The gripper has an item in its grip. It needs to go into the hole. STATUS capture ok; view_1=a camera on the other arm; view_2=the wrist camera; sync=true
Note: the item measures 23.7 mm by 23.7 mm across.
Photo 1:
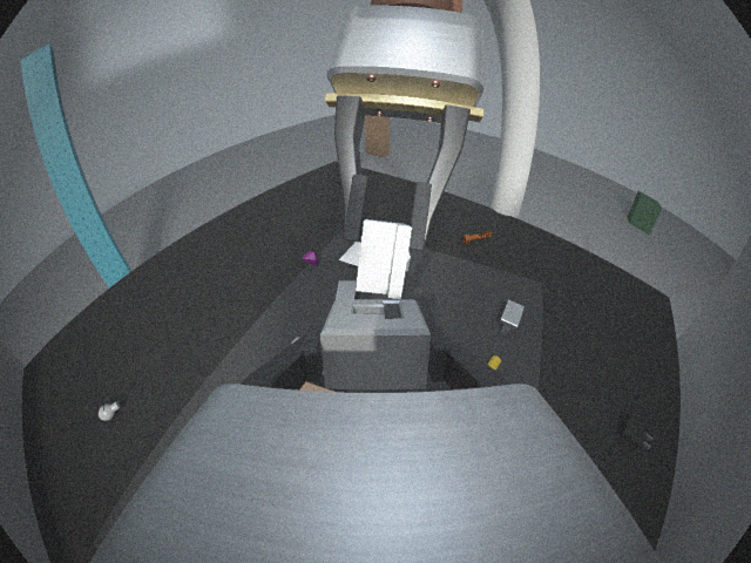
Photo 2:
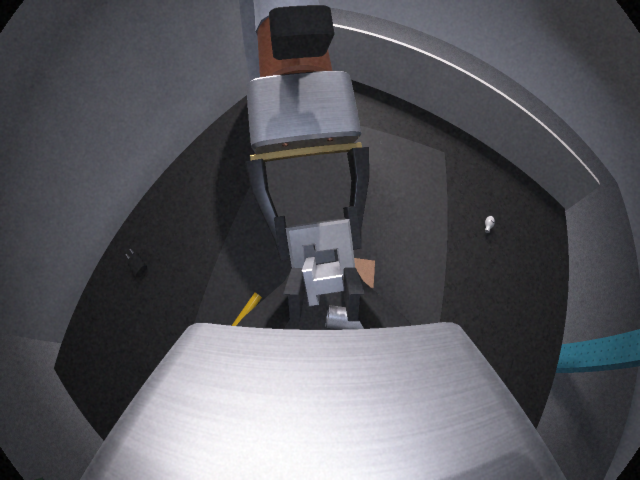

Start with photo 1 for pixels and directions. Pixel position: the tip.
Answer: (377, 291)
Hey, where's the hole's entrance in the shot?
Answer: (376, 309)
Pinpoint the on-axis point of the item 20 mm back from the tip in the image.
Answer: (381, 256)
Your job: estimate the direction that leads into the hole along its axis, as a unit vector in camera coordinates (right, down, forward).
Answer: [0.00, 0.97, 0.25]
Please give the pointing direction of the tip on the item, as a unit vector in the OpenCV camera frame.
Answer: [-0.12, 0.96, 0.25]
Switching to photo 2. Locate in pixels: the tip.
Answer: (324, 270)
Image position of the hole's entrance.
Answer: (322, 259)
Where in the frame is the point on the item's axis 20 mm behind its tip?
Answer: (324, 277)
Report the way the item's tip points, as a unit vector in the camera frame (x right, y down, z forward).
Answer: [0.02, -0.12, 0.99]
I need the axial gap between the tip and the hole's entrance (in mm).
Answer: 8.2
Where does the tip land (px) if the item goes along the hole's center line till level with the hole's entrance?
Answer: (323, 268)
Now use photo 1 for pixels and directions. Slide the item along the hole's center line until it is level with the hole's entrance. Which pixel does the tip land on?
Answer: (377, 305)
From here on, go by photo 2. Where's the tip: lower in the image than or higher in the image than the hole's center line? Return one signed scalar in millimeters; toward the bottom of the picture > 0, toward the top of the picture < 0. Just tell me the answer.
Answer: 6.6
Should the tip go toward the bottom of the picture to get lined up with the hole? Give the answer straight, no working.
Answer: no
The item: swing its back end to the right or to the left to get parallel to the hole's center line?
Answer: right
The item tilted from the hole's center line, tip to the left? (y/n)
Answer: no
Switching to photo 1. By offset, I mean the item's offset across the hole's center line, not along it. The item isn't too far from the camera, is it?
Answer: Yes, it is.
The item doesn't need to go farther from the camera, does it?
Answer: No, it doesn't.
